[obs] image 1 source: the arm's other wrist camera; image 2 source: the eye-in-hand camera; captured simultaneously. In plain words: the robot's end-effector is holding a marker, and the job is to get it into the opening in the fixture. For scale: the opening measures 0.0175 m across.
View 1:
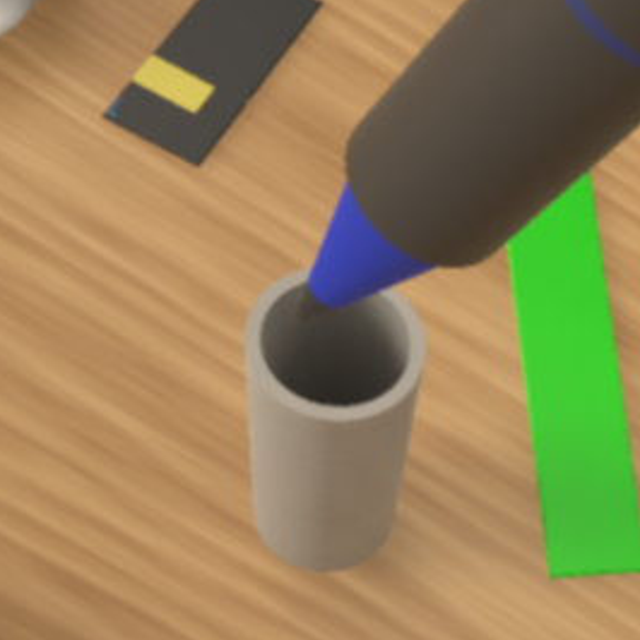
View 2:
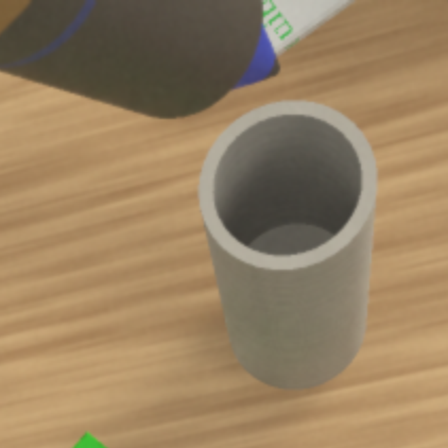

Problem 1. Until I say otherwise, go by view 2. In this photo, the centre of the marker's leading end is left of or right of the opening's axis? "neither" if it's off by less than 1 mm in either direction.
neither
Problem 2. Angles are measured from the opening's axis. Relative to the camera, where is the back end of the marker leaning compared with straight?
Toward the camera
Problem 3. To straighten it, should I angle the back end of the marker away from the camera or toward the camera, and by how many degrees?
Away from the camera, 14 degrees
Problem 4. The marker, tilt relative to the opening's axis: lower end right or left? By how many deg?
right, 16 degrees
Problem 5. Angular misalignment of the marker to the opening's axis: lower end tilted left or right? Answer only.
right
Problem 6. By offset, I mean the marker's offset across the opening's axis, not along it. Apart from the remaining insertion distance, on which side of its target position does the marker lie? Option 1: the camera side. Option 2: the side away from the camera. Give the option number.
2
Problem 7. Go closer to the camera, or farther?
Closer.
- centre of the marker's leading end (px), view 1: (303, 314)
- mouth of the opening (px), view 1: (336, 341)
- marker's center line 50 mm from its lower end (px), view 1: (538, 78)
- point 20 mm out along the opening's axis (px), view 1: (342, 260)
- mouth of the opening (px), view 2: (286, 184)
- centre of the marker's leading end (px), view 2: (272, 68)
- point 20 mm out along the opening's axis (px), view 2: (281, 116)
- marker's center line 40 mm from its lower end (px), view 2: (135, 6)
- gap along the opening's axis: 17.1 mm
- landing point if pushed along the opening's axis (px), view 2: (277, 131)
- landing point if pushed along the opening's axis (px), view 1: (301, 381)
